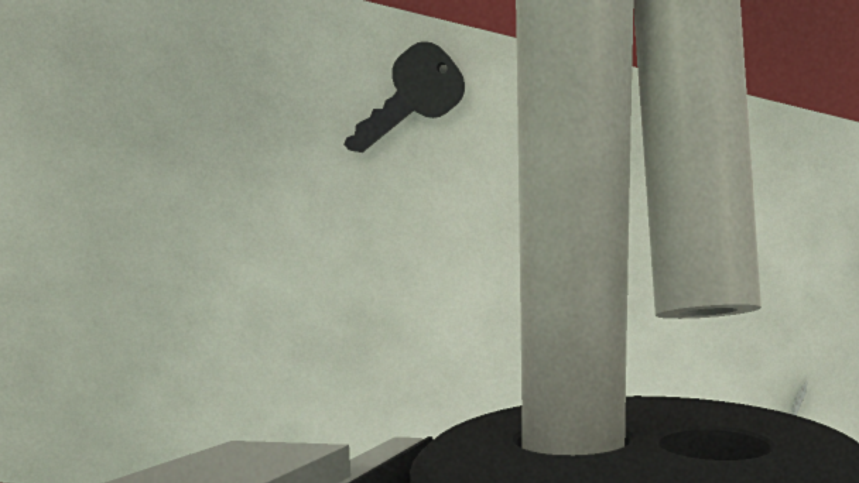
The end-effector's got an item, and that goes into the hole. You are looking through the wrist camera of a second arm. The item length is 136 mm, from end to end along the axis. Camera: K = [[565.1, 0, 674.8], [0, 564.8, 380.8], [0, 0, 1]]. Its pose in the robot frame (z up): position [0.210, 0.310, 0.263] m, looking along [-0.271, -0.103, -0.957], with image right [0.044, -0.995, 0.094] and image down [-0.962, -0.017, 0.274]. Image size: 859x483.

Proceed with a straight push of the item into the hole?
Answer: No. Swing the item's tail end 7° right and 10° to the near side, pivoting on its tip. Shift the item 2 mm right and 1 mm to the far side. Then guide it straight in.

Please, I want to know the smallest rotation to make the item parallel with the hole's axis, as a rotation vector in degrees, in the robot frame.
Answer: [0, -11, -5]

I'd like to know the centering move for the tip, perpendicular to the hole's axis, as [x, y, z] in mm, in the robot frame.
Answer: [-0.1, -2.4, -0.6]

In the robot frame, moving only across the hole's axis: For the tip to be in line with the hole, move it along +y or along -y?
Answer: -y
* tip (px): [708, 312]
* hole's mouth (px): [714, 441]
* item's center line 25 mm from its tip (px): [697, 163]
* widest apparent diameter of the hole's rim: 112 px
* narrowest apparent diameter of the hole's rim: 32 px
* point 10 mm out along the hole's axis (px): [717, 386]
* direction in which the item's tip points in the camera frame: [0.07, 1.00, 0.01]
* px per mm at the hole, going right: 5.7
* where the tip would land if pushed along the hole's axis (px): [702, 442]
